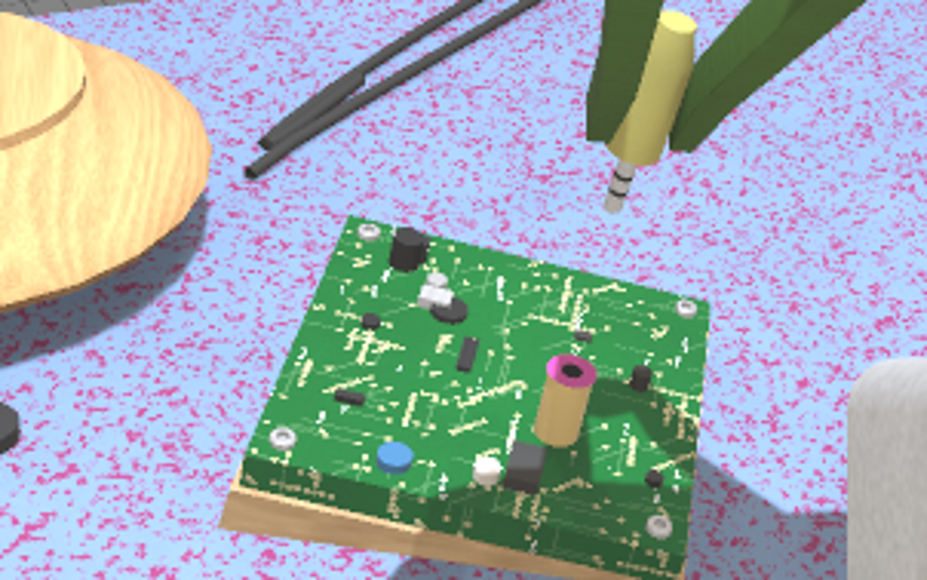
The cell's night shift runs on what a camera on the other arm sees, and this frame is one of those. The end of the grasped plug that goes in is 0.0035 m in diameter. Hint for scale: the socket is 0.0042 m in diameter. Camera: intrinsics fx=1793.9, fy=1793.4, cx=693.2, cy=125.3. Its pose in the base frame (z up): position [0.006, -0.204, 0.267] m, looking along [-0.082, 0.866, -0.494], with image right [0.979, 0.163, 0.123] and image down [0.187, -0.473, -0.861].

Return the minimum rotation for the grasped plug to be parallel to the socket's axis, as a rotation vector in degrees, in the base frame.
[-2, -4, 0]

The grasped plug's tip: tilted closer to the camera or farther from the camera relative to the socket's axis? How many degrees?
farther, 2.2°

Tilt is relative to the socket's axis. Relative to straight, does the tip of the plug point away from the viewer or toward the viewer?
away

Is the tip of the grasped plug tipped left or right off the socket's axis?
left

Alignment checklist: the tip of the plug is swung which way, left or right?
left

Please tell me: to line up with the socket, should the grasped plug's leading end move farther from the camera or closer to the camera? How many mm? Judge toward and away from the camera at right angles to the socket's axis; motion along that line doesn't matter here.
closer, 2.2 mm

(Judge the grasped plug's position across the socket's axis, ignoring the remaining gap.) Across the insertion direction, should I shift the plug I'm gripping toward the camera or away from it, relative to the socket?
I should shift it toward the camera.

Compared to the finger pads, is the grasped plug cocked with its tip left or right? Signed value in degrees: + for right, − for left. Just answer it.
-3.0

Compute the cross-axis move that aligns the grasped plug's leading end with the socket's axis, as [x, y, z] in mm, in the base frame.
[0.7, -2.2, -0.1]

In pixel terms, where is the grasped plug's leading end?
(611, 209)

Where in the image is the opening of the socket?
(572, 371)

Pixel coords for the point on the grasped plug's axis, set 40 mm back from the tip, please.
(676, 24)

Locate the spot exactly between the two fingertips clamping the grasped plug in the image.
(639, 124)

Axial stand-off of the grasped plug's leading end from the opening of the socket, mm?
35.6 mm

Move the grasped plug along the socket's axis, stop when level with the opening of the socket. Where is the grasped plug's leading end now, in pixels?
(570, 363)

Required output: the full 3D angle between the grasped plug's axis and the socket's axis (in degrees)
4.3°
